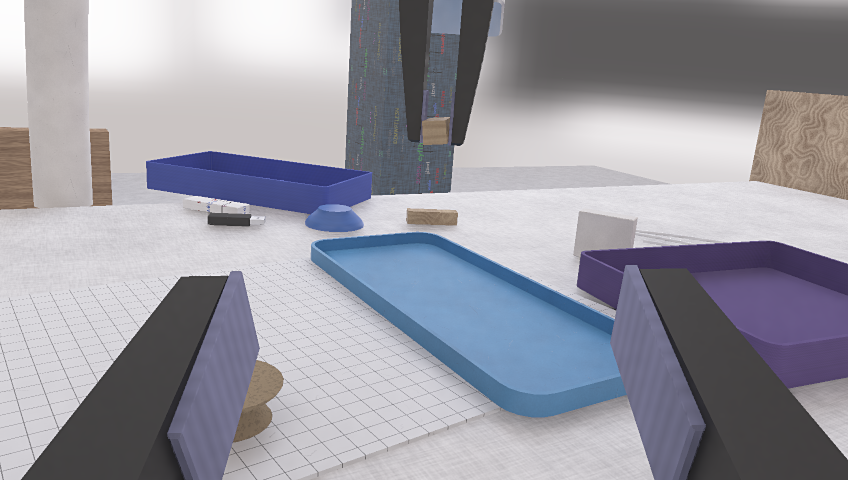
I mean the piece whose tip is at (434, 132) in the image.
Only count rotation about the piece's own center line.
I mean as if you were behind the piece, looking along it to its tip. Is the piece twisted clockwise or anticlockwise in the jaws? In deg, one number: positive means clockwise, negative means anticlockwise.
7
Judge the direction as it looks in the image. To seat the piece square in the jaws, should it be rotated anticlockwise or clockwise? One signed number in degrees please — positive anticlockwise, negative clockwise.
-7
